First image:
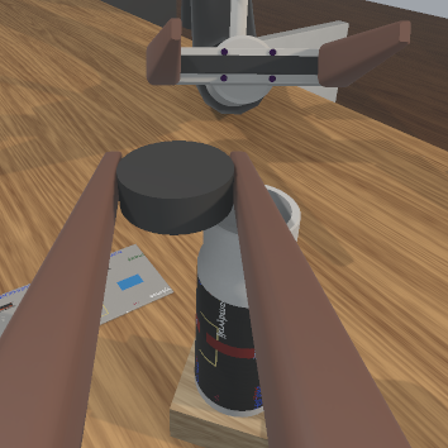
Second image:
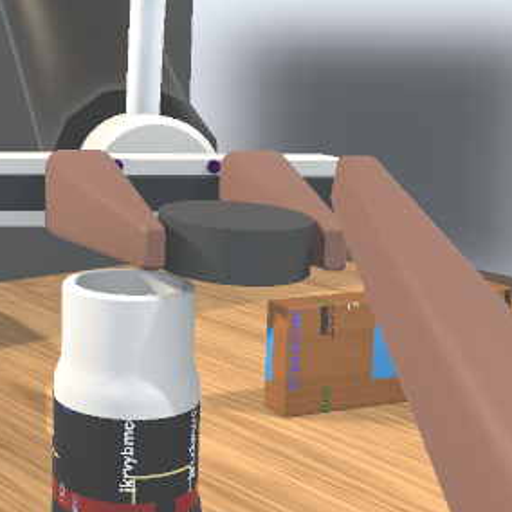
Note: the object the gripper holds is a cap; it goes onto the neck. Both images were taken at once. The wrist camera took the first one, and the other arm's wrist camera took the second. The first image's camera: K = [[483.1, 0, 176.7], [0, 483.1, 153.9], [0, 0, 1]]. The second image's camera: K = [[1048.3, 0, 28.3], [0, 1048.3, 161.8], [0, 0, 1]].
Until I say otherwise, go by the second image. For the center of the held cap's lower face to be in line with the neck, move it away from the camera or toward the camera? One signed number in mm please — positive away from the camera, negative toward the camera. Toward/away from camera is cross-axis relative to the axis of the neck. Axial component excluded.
-5.2
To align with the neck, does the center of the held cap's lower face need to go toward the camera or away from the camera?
toward
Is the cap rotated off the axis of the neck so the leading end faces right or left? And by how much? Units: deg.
2° left
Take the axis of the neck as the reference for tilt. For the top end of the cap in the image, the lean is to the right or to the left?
right
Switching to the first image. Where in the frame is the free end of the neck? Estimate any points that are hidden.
(252, 207)
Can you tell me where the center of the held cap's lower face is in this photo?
(176, 201)
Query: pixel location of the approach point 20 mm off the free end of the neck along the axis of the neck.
(256, 154)
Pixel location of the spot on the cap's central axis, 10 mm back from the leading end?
(175, 173)
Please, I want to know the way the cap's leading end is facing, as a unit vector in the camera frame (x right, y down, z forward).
[0.03, 0.88, 0.47]
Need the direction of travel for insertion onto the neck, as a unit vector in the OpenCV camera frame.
[0.00, 0.87, 0.50]
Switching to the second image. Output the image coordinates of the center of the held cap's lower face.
(231, 266)
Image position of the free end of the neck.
(128, 282)
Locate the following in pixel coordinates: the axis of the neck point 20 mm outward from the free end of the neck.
(130, 198)
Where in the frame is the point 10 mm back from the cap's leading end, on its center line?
(234, 225)
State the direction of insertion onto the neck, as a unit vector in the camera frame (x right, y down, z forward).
[-0.01, 0.99, 0.12]
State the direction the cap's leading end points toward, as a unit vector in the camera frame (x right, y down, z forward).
[-0.04, 0.99, 0.15]
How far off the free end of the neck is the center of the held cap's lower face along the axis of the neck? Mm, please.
3.6 mm
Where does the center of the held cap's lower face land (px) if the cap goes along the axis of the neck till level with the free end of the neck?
(231, 281)
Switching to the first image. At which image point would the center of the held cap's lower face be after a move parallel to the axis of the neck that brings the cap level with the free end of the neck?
(176, 210)
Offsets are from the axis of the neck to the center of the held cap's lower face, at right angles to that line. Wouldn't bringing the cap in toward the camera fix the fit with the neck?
No
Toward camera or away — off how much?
3.7 mm toward the camera.
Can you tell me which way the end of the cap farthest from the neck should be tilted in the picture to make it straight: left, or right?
Right
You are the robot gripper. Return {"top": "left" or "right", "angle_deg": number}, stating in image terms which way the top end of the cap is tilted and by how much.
{"top": "left", "angle_deg": 2}
